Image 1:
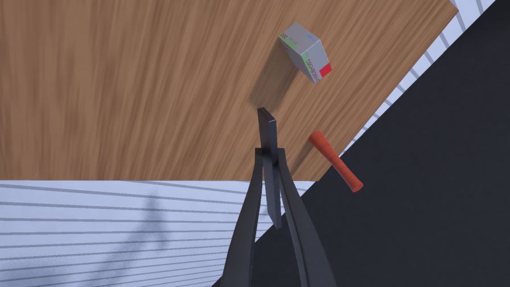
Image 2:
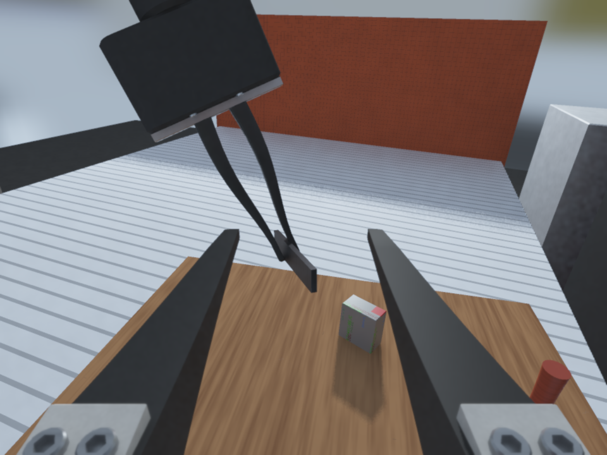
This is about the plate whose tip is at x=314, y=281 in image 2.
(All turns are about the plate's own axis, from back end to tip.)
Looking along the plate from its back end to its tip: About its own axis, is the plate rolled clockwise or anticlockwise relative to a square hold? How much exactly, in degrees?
23° anticlockwise

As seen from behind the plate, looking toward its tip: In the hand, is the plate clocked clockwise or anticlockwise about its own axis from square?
Anticlockwise
